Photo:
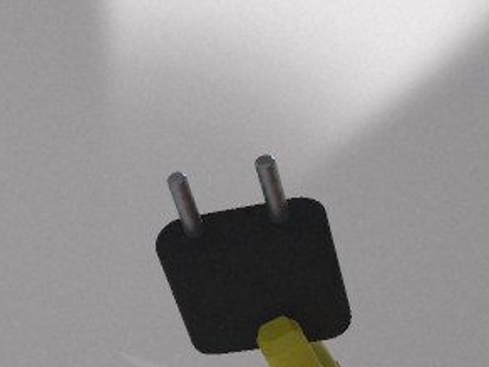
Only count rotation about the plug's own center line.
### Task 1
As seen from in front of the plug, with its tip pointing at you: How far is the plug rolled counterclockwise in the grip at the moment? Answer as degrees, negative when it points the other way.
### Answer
-18

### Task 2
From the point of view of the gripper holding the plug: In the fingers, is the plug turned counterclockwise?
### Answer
yes
